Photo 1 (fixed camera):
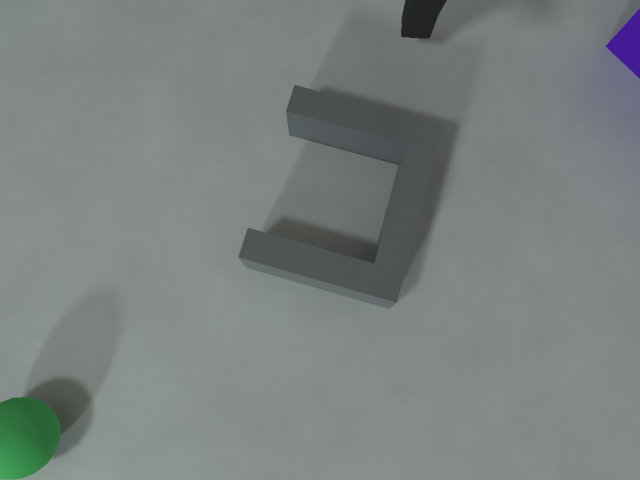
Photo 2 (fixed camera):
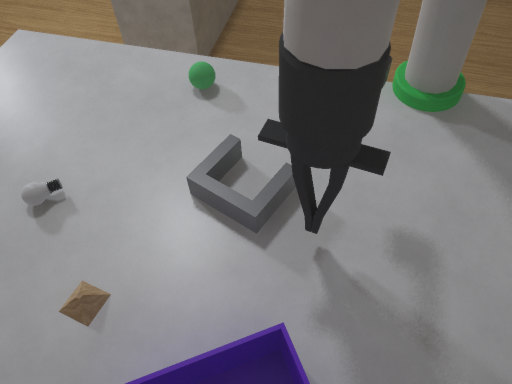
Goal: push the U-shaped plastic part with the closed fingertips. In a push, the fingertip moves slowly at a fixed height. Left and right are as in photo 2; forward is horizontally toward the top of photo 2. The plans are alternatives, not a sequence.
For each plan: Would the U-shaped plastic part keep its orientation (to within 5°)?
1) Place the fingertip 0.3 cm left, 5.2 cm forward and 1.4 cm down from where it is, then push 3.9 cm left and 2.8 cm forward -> No.
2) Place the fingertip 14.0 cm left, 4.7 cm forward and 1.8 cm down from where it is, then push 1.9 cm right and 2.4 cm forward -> No.
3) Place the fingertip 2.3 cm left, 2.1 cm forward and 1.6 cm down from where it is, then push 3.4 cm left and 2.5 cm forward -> Yes.
